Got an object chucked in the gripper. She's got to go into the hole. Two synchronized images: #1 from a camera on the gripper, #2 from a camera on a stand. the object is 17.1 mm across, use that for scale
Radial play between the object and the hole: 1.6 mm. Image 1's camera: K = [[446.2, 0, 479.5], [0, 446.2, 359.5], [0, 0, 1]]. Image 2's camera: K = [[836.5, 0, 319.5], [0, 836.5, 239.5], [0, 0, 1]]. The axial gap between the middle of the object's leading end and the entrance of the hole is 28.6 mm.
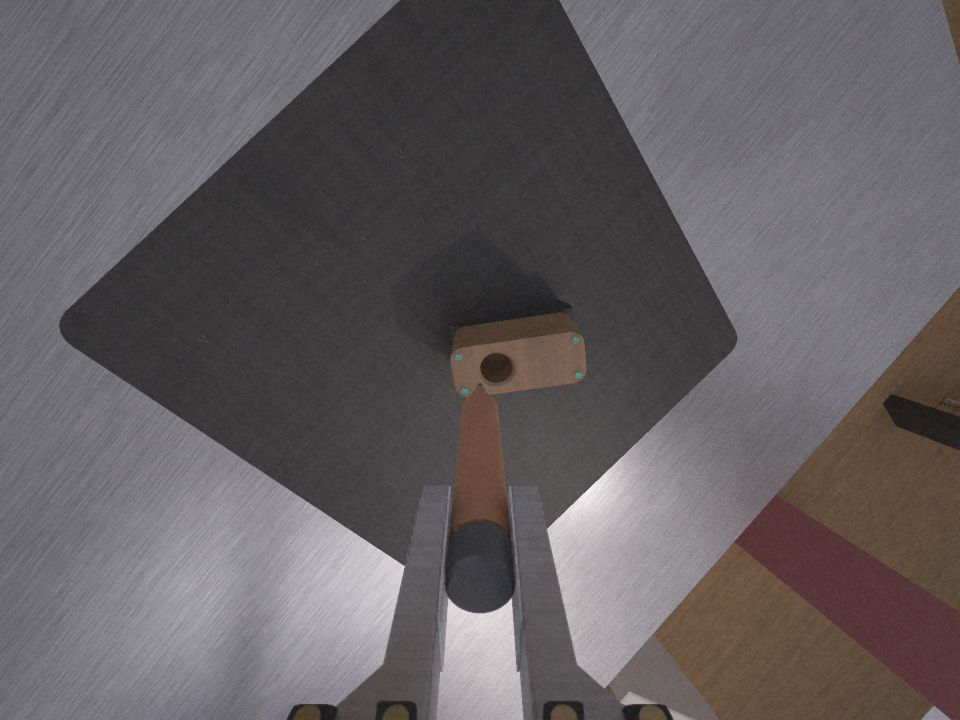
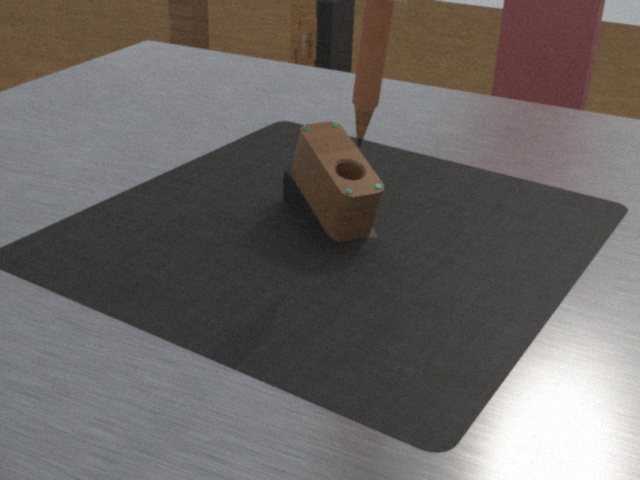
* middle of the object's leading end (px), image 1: (480, 384)
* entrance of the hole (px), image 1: (496, 369)
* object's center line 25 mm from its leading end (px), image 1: (480, 400)
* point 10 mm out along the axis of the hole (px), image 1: (497, 375)
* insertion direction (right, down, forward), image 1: [0.00, -0.37, 0.93]
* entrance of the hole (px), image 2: (349, 169)
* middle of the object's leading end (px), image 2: (358, 146)
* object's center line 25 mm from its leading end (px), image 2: (363, 116)
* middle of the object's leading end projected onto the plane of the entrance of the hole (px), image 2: (350, 179)
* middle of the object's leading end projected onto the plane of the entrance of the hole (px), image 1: (480, 364)
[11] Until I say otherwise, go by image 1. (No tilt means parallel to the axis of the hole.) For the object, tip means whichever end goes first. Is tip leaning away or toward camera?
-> away
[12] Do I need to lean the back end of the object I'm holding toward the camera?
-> No.
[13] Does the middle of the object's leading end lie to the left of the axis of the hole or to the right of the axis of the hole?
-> left
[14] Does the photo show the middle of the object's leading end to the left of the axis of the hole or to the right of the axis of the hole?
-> left
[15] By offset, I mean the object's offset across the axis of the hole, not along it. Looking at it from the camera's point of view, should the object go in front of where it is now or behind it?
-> behind
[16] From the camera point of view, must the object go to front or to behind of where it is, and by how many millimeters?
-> To behind, 3.4 mm
